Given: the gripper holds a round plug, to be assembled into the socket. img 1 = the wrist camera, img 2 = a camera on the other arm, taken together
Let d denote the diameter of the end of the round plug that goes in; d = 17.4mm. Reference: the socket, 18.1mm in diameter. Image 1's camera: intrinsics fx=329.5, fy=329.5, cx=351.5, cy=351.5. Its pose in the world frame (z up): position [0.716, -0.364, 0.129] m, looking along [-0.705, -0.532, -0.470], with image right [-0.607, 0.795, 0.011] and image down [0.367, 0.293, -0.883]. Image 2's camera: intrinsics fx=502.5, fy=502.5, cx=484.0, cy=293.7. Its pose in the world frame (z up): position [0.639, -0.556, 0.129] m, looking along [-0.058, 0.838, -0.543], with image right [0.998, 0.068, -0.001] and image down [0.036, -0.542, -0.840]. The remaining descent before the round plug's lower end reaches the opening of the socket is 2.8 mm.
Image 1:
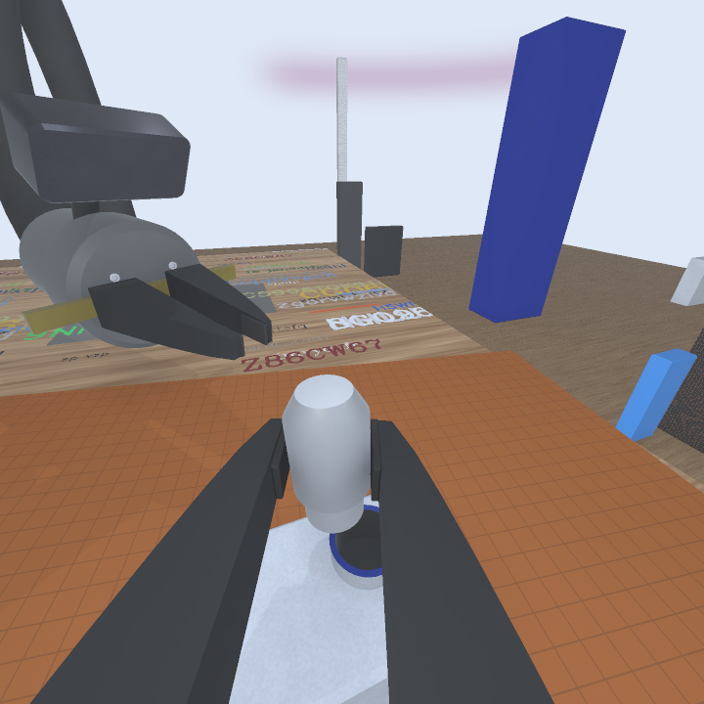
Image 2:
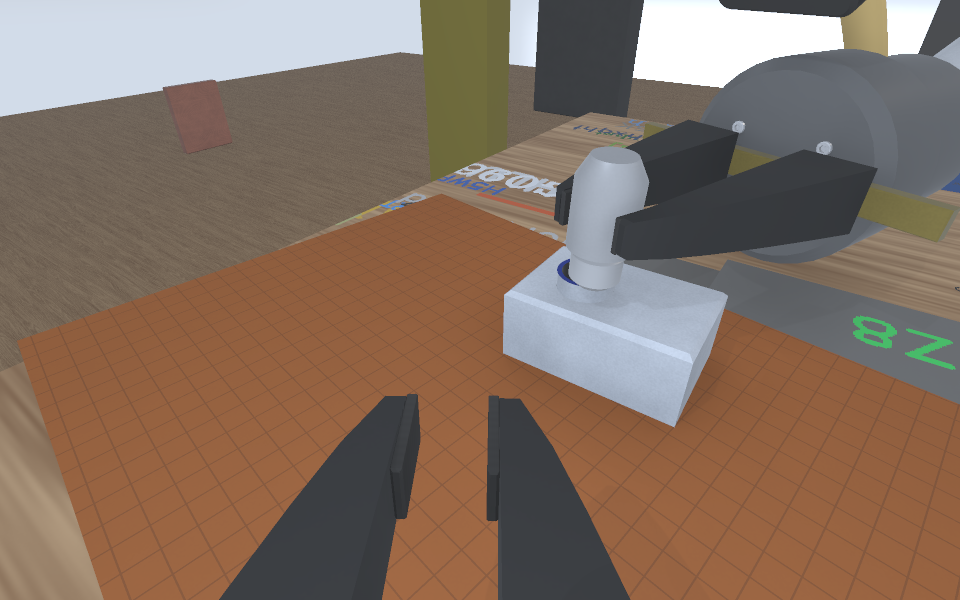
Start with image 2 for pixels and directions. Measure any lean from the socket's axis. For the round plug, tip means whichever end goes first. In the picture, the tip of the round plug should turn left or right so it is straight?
right
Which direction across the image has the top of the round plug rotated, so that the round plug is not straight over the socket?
Right
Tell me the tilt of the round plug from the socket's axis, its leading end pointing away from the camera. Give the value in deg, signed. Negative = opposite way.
2
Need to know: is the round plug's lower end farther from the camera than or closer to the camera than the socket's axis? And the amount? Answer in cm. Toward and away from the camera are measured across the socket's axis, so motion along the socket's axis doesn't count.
1.09 cm closer
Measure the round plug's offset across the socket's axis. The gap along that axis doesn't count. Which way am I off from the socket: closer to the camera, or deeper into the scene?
Closer to the camera.
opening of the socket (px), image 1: (366, 537)
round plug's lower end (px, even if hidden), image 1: (335, 511)
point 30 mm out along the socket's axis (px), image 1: (370, 462)
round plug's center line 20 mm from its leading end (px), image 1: (330, 463)
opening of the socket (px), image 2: (587, 271)
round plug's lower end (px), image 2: (593, 281)
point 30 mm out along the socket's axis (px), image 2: (597, 193)
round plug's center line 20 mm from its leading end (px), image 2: (602, 228)
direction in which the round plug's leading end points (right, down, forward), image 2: [-0.02, 0.81, 0.58]
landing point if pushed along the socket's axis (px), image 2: (592, 288)
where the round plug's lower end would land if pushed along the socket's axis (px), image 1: (335, 517)
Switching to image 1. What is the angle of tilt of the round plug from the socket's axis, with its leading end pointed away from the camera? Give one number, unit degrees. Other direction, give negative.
0
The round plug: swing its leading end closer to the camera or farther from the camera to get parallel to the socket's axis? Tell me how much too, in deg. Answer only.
0°
